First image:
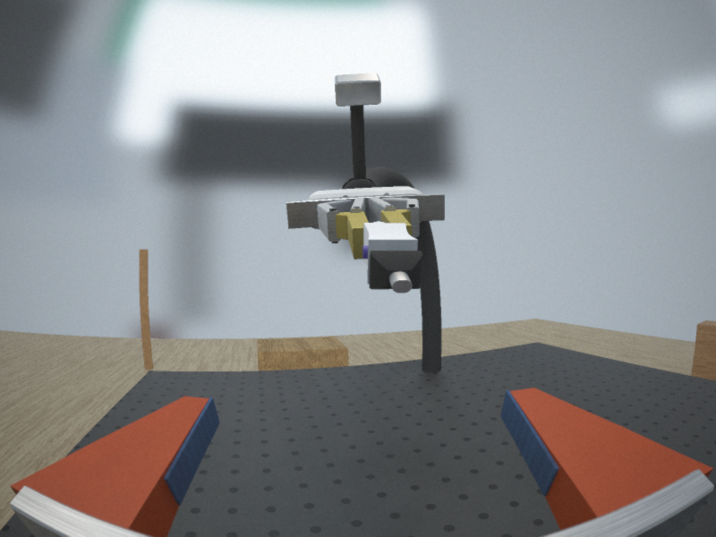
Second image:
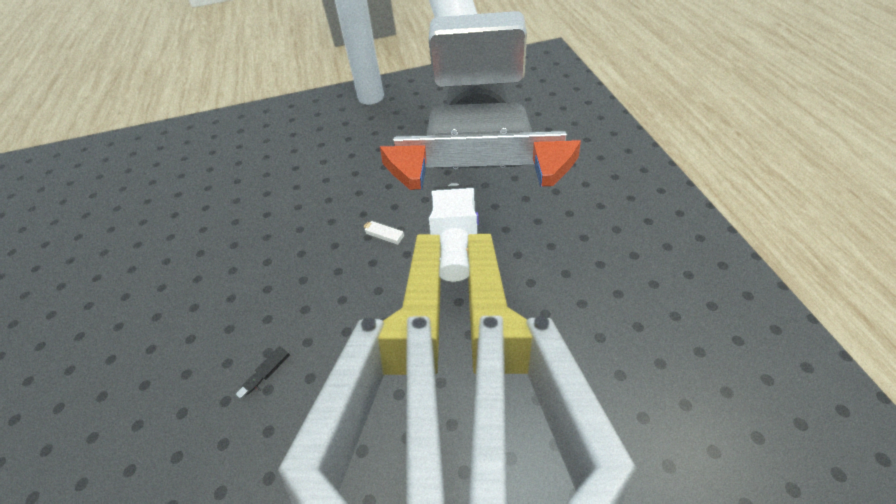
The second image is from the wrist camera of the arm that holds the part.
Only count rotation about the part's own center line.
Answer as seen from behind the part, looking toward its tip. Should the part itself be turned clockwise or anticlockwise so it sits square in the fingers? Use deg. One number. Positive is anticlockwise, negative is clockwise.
-3

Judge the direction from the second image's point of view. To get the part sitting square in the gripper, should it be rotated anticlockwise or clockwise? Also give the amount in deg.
Clockwise, 3 degrees
